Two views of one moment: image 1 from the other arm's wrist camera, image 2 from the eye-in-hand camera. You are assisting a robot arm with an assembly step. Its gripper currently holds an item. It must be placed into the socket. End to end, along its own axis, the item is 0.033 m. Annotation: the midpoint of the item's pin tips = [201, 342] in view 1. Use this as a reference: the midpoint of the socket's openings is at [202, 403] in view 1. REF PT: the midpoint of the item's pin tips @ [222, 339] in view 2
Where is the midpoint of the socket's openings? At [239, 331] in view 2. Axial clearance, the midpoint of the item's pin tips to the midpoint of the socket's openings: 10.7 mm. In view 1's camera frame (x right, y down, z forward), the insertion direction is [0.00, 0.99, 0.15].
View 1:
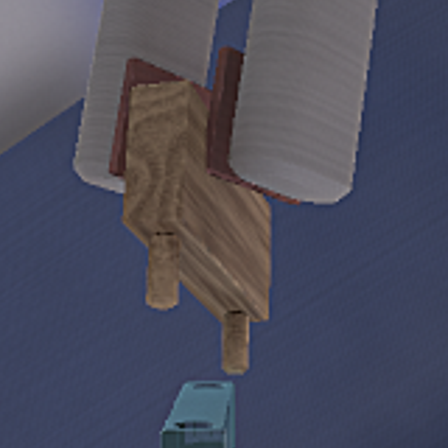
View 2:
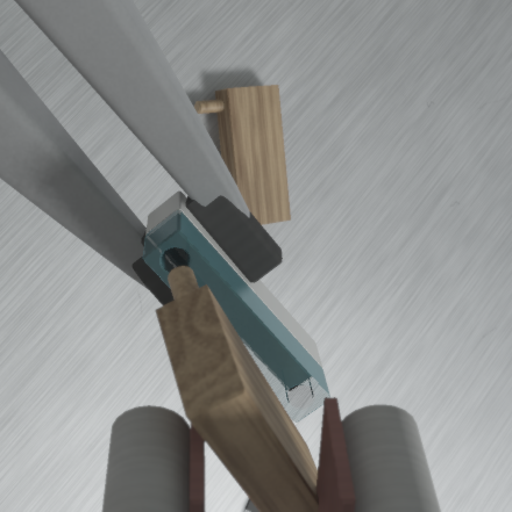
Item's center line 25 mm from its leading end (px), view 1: [206, 196]
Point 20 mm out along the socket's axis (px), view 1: [201, 281]
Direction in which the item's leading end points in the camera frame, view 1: [-0.02, 0.97, -0.23]
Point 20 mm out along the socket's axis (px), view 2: [245, 384]
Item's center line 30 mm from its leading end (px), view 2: [270, 473]
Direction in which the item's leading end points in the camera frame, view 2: [-0.23, -0.61, 0.76]
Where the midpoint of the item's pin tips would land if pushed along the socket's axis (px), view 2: [221, 313]
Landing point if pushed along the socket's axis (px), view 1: [202, 408]
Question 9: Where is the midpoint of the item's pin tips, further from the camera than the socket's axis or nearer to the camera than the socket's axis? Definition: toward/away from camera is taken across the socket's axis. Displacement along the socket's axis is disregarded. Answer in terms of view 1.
Nearer
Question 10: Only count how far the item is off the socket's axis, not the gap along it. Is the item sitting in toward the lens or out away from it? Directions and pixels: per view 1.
in
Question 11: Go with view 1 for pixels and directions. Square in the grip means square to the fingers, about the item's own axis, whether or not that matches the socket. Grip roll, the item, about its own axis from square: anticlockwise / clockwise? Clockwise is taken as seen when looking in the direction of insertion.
Anticlockwise
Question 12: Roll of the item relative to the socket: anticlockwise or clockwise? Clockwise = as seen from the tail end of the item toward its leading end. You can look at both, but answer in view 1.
Clockwise
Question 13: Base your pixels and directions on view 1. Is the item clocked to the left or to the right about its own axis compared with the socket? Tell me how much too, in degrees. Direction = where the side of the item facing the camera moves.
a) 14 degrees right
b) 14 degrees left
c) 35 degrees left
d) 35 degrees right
b
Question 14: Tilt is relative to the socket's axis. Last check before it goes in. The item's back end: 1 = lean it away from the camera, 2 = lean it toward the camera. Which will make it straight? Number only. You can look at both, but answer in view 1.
2
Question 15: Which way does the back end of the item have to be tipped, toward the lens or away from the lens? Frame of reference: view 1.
Toward the lens
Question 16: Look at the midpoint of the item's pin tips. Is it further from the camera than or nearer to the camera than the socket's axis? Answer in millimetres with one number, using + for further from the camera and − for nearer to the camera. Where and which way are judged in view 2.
-4.2
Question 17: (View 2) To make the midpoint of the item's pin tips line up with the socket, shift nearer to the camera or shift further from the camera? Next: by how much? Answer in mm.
Further, 4.2 mm
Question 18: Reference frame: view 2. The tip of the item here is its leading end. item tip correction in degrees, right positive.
11
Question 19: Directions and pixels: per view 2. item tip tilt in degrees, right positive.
-11
